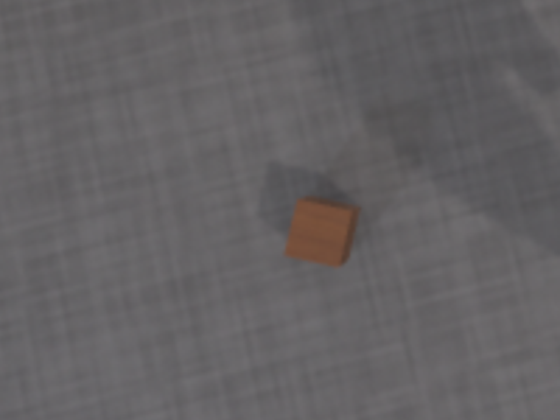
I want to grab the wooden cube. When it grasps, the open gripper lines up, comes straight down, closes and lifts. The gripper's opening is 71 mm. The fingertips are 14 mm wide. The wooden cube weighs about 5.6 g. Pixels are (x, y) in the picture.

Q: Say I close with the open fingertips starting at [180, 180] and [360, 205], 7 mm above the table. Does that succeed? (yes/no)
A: no
